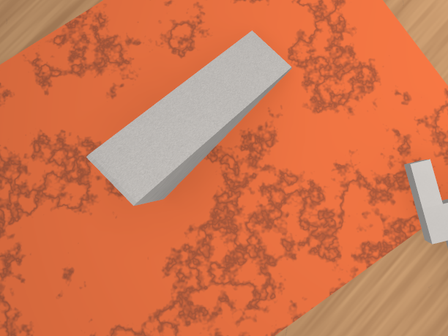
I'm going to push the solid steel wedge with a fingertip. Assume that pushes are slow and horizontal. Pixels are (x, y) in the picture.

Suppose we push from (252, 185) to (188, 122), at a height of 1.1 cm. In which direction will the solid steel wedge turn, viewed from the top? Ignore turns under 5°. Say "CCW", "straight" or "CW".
CCW
